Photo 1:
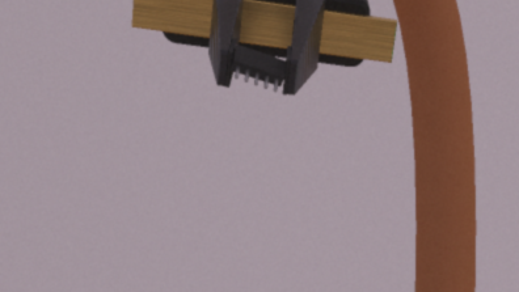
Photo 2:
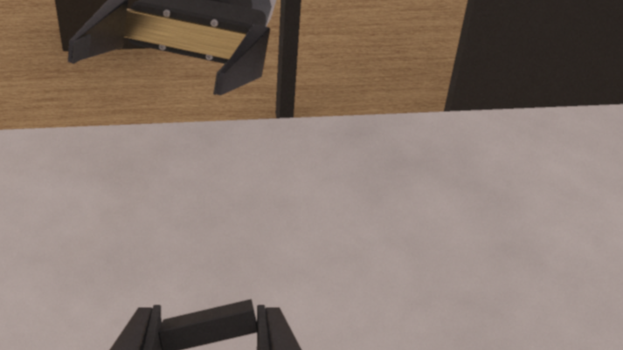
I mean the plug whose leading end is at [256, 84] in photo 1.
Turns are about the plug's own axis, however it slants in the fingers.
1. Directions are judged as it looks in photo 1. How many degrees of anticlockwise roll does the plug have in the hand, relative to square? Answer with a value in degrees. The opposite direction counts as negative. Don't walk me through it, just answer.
-13
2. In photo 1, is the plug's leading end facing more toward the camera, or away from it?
Toward
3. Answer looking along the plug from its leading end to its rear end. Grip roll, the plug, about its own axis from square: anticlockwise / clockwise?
Clockwise
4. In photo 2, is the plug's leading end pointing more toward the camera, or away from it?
Away
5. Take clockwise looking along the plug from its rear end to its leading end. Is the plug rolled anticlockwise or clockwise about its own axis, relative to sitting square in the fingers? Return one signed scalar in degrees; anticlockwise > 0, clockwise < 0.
13
